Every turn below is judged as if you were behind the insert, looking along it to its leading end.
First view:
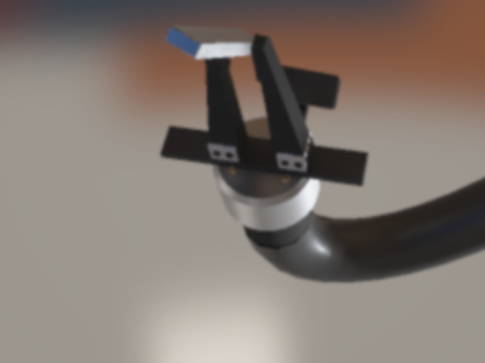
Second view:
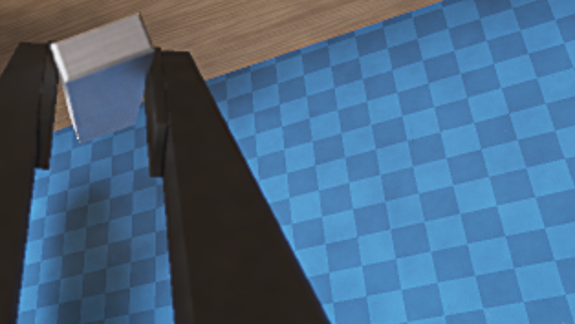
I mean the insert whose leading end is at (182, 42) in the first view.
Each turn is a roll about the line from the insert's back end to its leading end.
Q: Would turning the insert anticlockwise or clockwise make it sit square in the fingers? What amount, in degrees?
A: Clockwise, 23°
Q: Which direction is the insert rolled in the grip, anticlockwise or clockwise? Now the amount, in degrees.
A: Anticlockwise, 23°
